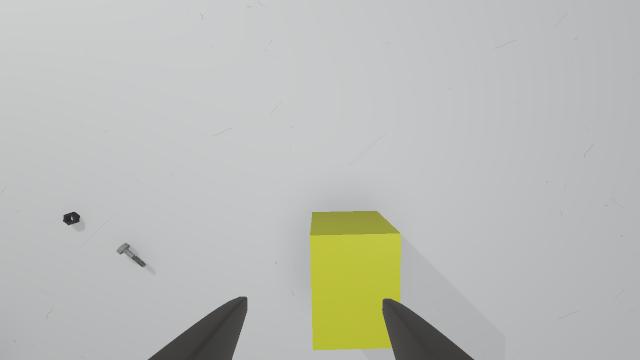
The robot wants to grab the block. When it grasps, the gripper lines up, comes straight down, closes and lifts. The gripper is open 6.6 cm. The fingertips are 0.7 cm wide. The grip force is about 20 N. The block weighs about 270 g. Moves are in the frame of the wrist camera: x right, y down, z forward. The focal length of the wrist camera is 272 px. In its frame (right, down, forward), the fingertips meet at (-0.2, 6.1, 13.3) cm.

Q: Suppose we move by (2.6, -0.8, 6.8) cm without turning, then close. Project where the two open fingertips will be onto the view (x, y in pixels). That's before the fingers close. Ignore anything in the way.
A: (307, 250) and (396, 252)

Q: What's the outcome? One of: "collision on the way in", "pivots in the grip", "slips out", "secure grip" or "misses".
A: secure grip
